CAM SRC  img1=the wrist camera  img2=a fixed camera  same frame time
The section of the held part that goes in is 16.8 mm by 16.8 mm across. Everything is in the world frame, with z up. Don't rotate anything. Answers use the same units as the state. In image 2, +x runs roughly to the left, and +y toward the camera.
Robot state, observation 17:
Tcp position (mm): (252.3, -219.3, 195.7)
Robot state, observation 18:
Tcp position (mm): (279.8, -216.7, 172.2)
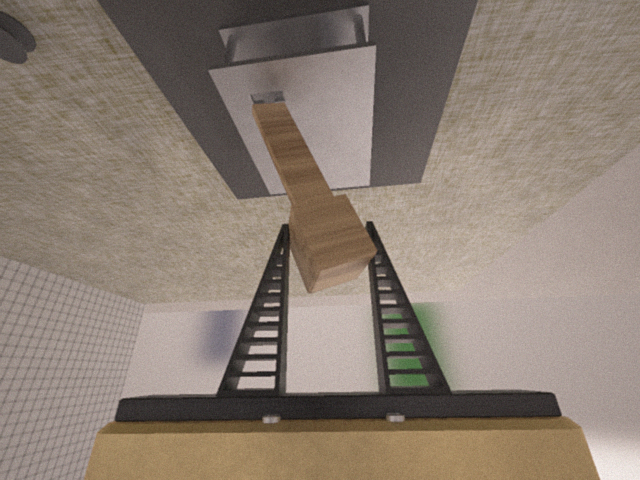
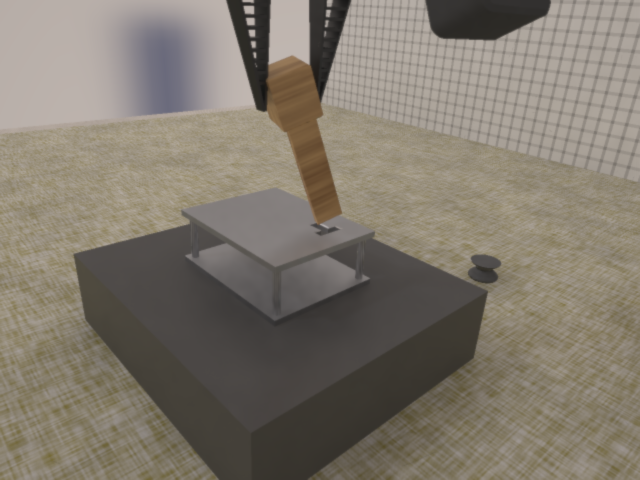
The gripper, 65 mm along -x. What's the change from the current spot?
(-65.0, 0.0, 0.0)

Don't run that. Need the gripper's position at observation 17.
(252.3, -219.3, 195.7)
